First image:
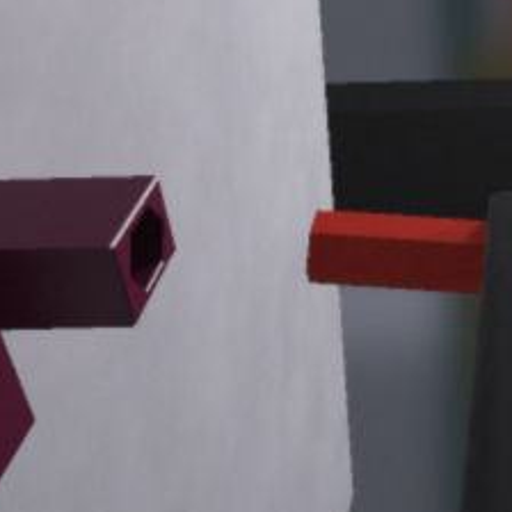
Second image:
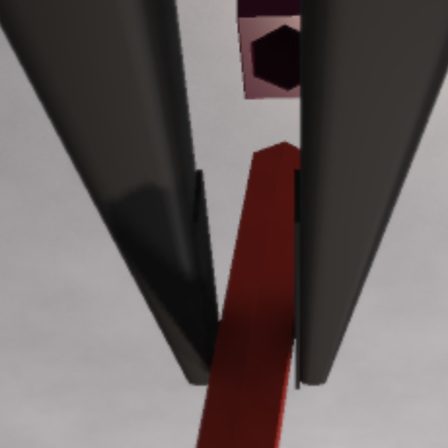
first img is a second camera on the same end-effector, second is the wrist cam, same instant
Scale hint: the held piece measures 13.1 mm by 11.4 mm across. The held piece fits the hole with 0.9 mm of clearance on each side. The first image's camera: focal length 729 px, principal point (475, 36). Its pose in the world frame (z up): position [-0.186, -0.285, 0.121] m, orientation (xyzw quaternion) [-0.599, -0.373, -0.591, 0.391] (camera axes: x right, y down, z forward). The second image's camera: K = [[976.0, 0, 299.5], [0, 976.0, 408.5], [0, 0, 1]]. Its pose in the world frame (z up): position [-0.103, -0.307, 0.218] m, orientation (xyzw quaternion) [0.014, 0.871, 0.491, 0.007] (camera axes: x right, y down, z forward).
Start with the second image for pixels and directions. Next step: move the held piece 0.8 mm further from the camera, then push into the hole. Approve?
No. Swing the held piece's rear end 7 deg to the right, pivoting on its tip. Then make that move, and guide it straight in.
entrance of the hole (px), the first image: (147, 247)
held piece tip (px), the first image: (312, 246)
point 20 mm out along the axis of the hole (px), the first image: (257, 244)
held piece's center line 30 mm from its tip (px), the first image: (477, 257)
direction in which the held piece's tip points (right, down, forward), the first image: [-1.00, -0.08, -0.04]
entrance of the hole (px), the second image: (286, 58)
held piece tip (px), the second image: (285, 168)
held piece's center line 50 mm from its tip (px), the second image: (245, 405)
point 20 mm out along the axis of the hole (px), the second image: (285, 131)
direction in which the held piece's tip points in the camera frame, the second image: [0.11, -0.85, 0.52]
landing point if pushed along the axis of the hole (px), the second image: (286, 55)
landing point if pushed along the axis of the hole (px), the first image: (146, 250)
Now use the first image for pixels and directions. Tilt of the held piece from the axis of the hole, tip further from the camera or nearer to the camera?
nearer
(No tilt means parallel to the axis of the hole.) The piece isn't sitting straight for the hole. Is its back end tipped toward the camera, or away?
Away
